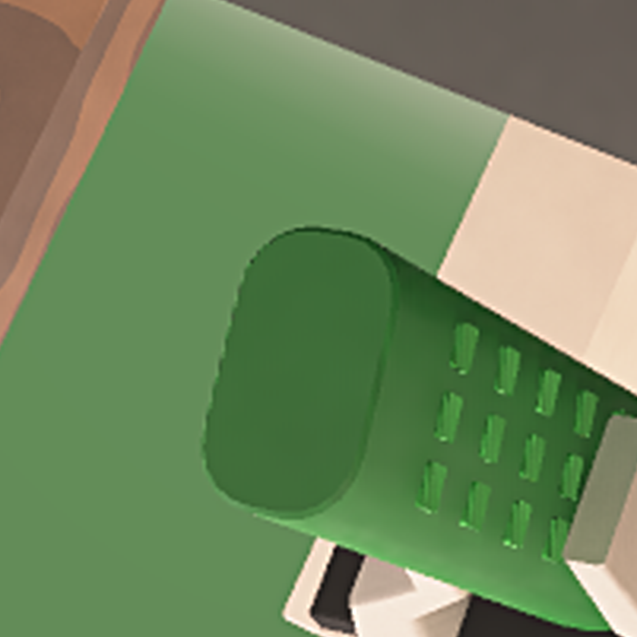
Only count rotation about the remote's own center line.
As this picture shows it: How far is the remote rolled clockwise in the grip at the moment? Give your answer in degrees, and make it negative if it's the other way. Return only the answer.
0
